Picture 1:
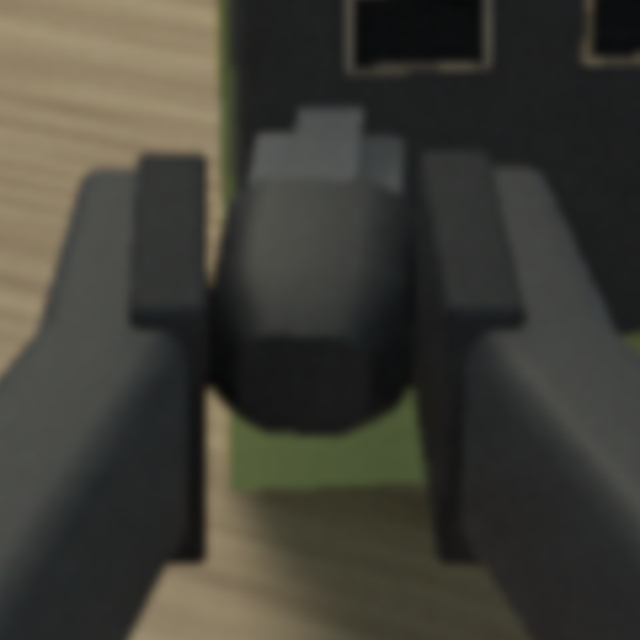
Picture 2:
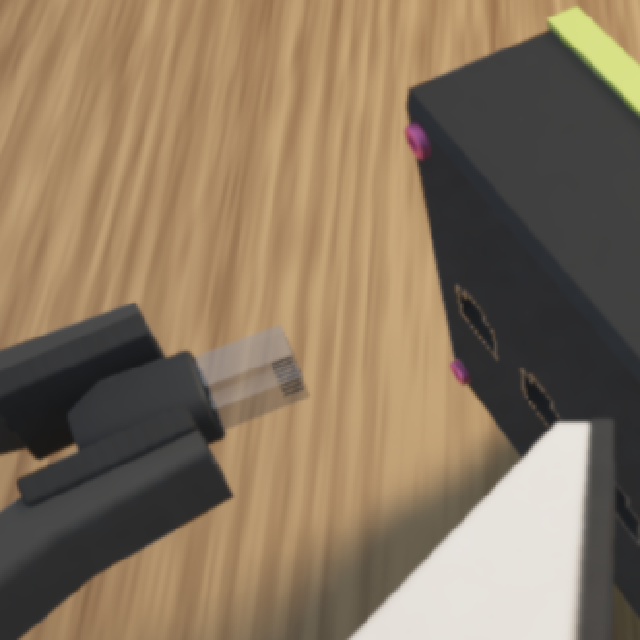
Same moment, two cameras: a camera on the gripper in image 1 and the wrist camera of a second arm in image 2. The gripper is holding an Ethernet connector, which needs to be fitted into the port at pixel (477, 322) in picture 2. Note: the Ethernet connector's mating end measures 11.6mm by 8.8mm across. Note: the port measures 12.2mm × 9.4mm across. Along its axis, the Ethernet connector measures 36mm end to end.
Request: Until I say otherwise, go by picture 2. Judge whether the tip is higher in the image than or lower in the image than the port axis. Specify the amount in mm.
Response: 8 mm higher
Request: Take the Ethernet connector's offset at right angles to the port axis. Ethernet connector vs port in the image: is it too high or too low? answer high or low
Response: high
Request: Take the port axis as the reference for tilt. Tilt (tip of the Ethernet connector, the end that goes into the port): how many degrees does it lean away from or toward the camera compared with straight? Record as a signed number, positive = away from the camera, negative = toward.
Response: -4.8°
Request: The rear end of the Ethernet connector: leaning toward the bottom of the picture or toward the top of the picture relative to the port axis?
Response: Up
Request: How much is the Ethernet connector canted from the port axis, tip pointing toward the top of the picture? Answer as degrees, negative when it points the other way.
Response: -6.1
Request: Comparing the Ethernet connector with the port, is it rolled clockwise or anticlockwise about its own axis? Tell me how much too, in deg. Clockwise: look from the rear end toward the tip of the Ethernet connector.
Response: 1.6° clockwise
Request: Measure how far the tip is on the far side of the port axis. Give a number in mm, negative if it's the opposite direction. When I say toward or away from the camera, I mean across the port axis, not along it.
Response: 7
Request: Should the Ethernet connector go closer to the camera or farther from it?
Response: Closer
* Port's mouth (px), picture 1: (418, 28)
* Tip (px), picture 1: (330, 171)
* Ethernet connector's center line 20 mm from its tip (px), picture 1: (315, 283)
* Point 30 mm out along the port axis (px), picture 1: (460, 163)
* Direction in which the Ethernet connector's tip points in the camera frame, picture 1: [0.09, -0.44, 0.89]
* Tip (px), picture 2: (295, 360)
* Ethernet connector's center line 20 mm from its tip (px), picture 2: (178, 404)
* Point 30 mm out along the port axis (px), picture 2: (320, 403)
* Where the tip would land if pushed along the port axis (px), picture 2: (447, 285)
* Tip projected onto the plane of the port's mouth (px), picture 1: (302, 37)
